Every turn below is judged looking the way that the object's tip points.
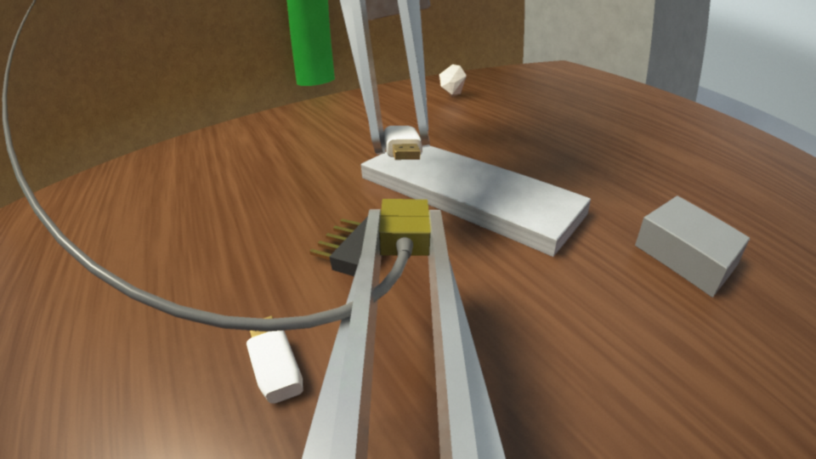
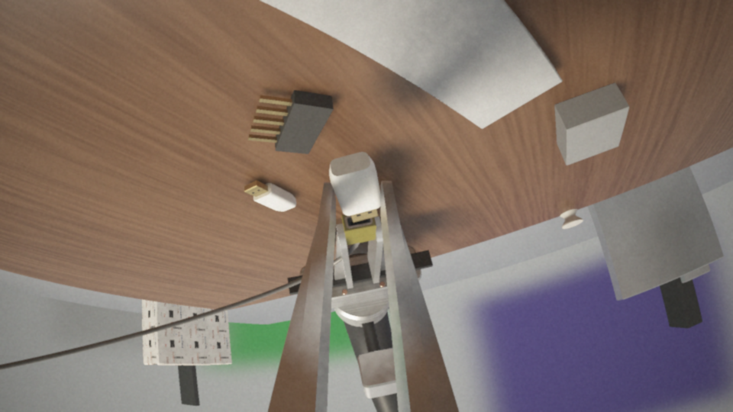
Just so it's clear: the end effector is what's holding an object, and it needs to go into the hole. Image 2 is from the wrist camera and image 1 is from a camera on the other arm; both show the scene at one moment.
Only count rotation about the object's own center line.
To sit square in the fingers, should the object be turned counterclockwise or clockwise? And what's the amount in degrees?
11 degrees clockwise
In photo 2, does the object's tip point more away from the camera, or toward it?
away
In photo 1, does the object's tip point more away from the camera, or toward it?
toward
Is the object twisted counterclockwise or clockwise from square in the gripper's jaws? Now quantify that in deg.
11 degrees counterclockwise
